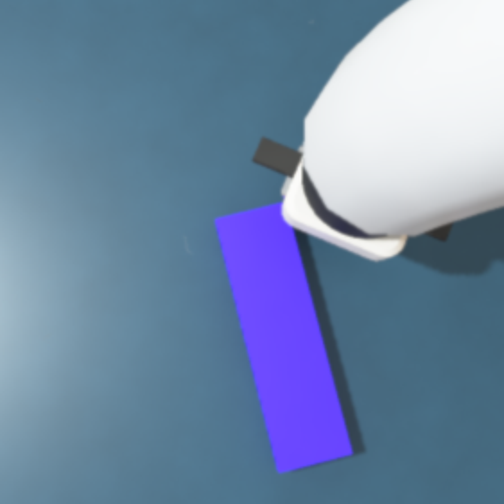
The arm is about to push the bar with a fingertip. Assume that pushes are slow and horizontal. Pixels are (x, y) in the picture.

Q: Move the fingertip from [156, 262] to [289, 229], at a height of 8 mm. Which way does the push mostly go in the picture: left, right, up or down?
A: right

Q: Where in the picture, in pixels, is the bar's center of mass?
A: [281, 333]

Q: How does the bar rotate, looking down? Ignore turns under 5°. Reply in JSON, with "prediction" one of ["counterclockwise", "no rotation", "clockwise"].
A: {"prediction": "clockwise"}
